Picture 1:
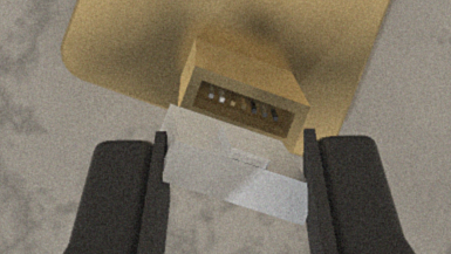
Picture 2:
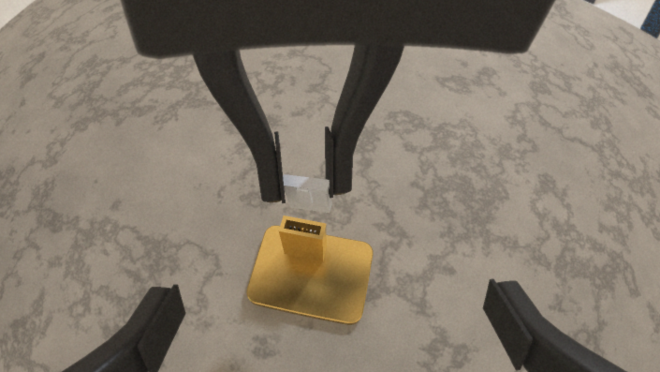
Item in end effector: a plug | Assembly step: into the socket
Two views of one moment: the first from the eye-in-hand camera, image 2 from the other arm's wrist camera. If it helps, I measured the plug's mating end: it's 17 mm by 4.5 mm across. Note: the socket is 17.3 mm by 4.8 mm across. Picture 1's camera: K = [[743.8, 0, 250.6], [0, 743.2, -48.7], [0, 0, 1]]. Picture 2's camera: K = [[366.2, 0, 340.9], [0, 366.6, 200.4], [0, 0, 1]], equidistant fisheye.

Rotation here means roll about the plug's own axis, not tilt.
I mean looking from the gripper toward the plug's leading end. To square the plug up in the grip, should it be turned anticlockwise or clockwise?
Anticlockwise
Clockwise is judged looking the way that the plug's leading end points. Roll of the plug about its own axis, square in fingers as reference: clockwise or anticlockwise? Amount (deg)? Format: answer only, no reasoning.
22.5 deg clockwise
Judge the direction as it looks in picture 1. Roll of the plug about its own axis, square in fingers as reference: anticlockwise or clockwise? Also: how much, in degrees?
22.5 deg clockwise
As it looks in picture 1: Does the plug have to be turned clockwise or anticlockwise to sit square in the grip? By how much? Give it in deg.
22.5 deg anticlockwise
